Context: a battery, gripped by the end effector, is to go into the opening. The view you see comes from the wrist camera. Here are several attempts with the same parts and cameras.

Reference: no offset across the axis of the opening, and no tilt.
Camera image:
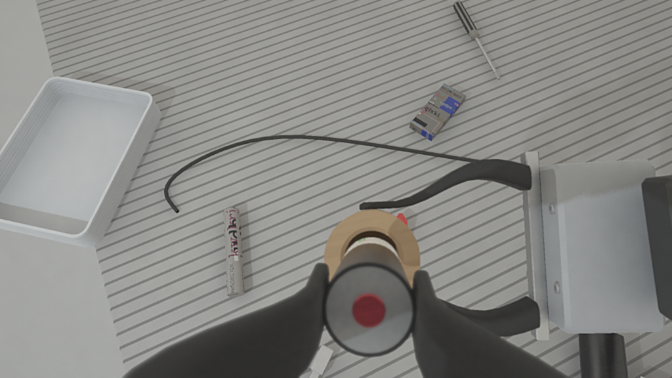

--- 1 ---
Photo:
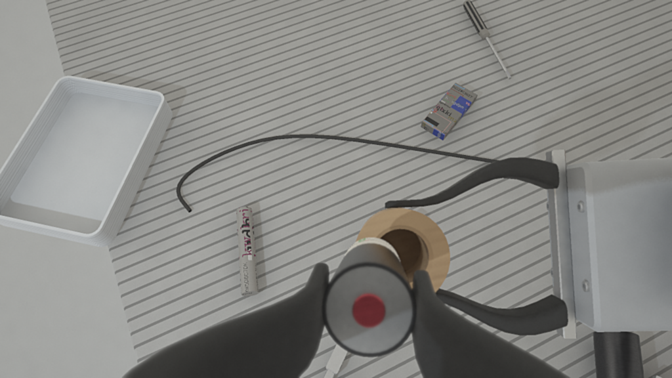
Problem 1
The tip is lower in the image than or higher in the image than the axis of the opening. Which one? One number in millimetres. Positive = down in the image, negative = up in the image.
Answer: +0.7

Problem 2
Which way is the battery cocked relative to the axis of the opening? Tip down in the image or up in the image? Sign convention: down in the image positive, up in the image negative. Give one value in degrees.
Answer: 0

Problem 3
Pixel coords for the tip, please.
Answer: [371, 265]

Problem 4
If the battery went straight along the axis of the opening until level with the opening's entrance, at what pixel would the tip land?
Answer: [371, 258]

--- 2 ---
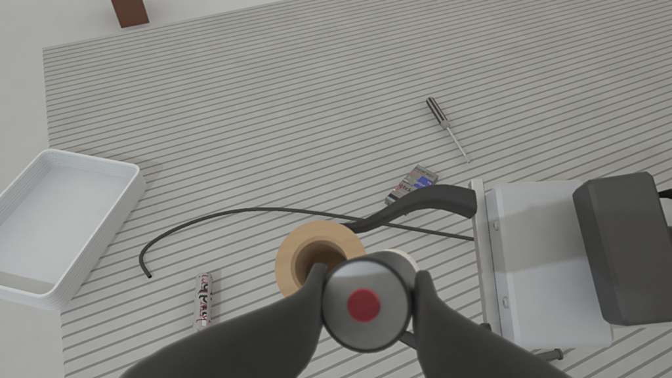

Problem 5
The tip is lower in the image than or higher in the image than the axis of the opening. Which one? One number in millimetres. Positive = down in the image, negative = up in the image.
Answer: +6.8

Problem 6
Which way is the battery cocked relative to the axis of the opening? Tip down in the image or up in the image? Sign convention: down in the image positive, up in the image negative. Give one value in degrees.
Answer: -10

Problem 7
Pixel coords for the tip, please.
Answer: [391, 277]

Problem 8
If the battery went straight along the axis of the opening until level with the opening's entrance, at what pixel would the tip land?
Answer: [389, 282]

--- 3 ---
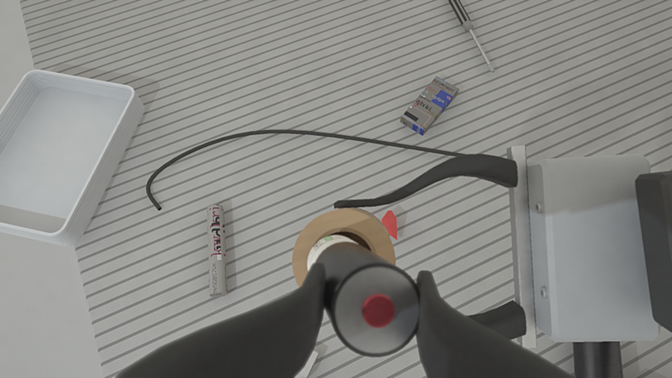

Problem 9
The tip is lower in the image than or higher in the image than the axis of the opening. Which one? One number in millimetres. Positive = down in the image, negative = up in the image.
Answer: -0.3

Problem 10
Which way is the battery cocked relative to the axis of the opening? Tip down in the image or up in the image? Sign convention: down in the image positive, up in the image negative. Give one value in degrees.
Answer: 0

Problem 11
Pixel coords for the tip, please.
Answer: [335, 263]

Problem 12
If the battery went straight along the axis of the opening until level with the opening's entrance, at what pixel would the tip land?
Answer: [336, 260]

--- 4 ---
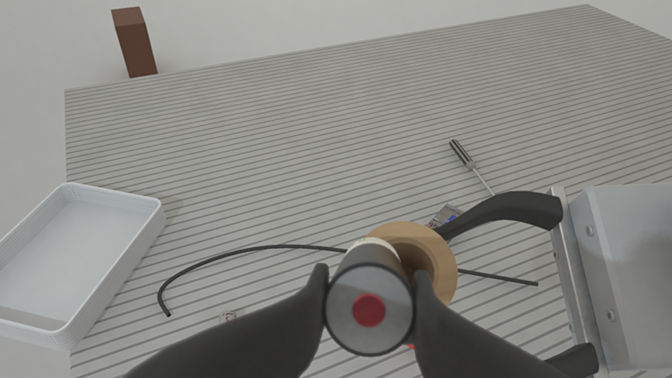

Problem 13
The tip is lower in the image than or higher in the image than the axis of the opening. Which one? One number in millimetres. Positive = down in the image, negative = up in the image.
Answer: -1.0

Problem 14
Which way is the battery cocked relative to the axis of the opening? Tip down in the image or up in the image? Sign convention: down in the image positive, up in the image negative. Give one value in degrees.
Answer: -22

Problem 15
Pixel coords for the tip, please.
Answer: [371, 265]

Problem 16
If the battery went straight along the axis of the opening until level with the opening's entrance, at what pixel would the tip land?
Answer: [371, 268]

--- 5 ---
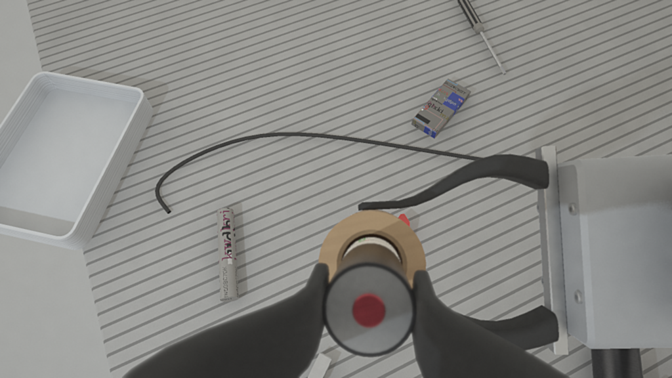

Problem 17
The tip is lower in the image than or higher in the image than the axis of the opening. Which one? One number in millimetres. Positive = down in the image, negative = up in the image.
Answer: +0.1

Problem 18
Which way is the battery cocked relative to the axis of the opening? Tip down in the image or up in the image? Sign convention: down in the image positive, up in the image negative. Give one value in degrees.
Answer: 0

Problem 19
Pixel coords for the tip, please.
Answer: [371, 265]

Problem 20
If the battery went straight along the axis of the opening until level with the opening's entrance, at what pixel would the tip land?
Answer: [371, 265]

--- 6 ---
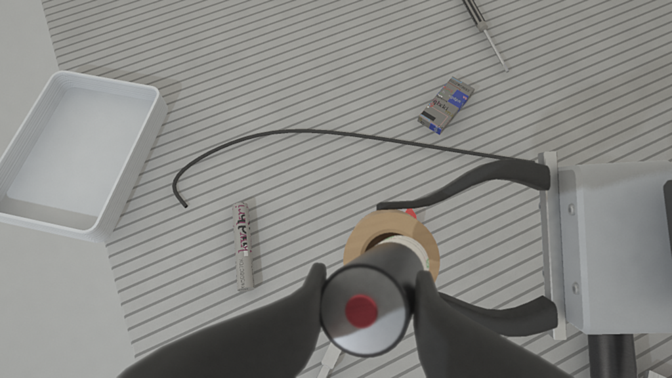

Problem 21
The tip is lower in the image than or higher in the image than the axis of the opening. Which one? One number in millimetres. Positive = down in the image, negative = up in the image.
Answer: -2.1

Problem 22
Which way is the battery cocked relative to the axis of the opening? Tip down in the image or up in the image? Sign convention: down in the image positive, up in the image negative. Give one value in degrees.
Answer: 0

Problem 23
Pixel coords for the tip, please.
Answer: [400, 263]

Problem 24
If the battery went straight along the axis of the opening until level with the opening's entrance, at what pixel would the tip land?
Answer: [397, 255]

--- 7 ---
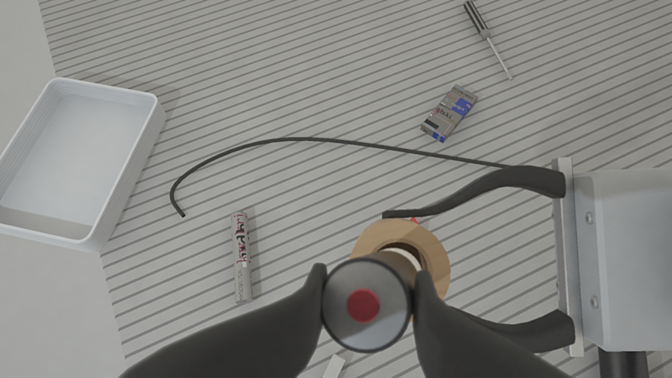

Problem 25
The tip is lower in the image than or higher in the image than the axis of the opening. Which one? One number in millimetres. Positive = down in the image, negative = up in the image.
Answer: +0.1

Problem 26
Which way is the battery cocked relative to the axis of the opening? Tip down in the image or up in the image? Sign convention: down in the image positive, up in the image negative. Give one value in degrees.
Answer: +4

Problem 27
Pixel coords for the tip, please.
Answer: [393, 276]

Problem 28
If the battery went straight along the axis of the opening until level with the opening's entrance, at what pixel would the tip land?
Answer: [392, 272]
